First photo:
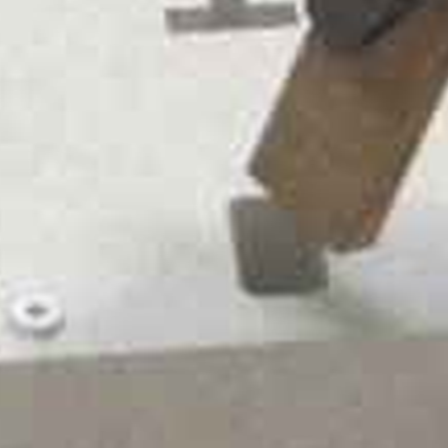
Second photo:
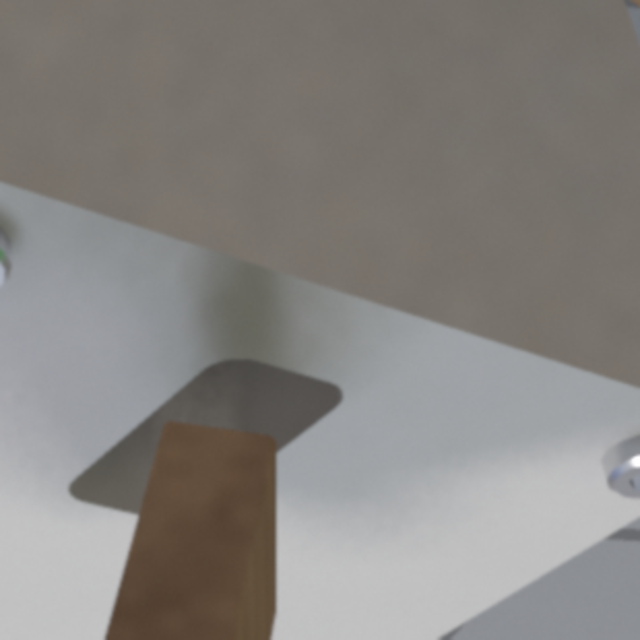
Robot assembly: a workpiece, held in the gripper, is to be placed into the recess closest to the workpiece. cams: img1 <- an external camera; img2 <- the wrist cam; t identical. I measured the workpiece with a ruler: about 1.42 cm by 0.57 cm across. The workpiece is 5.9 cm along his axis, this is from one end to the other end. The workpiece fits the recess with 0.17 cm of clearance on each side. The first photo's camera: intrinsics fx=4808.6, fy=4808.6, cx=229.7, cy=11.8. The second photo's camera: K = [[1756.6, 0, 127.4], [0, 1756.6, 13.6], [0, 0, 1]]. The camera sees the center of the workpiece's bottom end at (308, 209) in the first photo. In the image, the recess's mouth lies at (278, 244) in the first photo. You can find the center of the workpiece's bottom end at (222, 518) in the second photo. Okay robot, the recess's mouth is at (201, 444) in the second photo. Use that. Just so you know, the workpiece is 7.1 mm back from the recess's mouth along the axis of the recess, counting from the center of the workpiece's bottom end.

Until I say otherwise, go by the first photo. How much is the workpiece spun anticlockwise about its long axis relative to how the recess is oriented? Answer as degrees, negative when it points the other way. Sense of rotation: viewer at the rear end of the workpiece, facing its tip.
37
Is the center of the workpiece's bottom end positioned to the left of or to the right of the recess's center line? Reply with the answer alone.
right
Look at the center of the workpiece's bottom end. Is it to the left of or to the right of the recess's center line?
right
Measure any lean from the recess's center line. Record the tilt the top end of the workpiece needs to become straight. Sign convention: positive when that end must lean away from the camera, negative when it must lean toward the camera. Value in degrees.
-2°
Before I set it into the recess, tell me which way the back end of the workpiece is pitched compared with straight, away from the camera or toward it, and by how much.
Away from the camera by 2°
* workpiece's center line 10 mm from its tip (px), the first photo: (344, 129)
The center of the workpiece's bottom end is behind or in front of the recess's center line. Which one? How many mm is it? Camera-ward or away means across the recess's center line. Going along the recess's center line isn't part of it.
4.1 mm in front
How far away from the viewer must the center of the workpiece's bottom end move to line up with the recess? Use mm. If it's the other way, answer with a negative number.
4.1
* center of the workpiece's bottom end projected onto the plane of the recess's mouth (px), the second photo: (209, 398)
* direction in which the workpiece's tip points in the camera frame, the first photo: [-0.34, 0.80, 0.48]
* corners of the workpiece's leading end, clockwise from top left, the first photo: (242, 171), (281, 162), (375, 248), (336, 258)
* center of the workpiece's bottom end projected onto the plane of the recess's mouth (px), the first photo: (308, 268)
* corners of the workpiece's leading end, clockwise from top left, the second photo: (163, 418), (276, 434), (277, 612), (174, 595)
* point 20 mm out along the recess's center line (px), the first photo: (278, 78)
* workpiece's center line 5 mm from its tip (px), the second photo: (204, 598)
